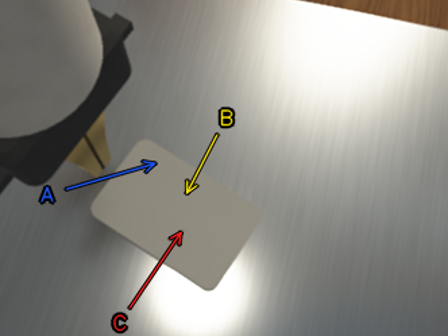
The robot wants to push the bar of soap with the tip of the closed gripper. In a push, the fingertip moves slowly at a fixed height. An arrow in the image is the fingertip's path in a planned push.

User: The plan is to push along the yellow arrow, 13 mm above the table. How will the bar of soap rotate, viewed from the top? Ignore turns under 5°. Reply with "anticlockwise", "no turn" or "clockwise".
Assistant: no turn
